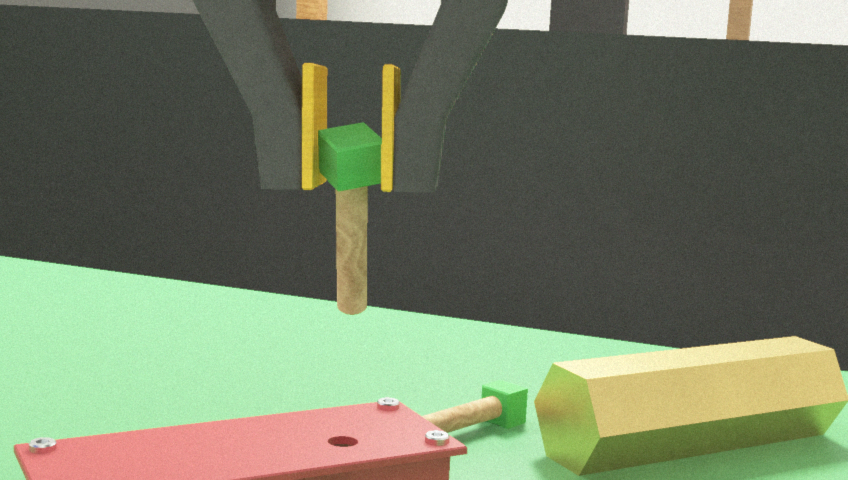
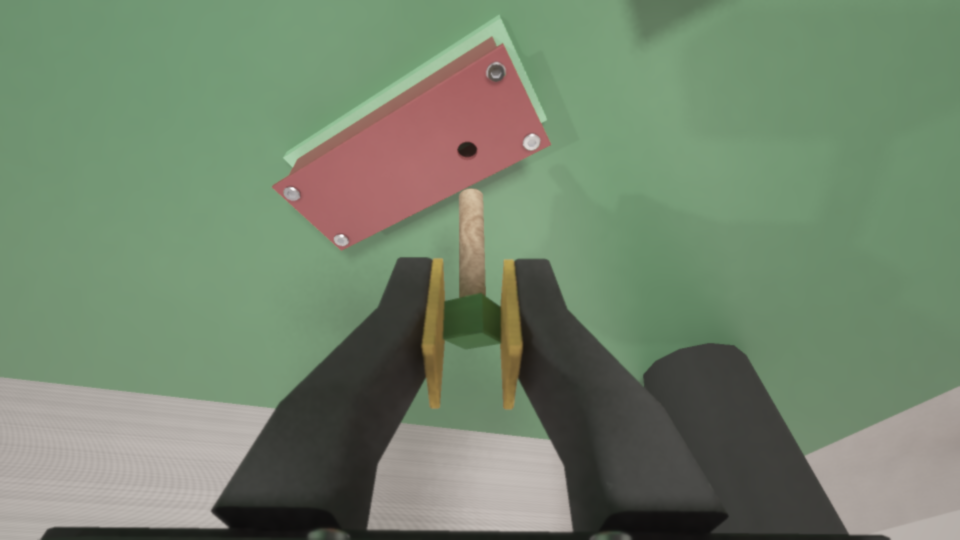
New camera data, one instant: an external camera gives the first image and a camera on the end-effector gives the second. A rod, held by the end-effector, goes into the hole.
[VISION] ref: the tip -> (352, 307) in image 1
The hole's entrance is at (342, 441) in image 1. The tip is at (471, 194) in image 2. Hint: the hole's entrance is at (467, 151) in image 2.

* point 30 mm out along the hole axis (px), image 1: (347, 320)
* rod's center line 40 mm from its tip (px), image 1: (351, 155)
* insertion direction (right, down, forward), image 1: [-0.05, 0.98, 0.18]
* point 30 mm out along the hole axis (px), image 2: (468, 200)
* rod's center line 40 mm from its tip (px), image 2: (472, 323)
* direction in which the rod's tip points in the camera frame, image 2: [-0.02, -0.90, 0.43]
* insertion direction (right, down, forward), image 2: [-0.03, -0.71, 0.70]
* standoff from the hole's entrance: 32.2 mm
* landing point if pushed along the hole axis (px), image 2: (469, 142)
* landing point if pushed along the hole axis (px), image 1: (347, 436)

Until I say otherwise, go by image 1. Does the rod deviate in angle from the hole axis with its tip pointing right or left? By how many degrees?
right, 2 deg

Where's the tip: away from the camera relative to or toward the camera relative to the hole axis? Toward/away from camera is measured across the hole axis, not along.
away

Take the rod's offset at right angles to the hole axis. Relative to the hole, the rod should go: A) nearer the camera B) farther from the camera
A

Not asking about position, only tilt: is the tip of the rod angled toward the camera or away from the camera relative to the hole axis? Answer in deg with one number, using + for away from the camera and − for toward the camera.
19

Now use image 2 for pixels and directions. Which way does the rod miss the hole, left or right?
right

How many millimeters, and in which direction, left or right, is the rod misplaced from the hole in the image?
0.7 mm, right
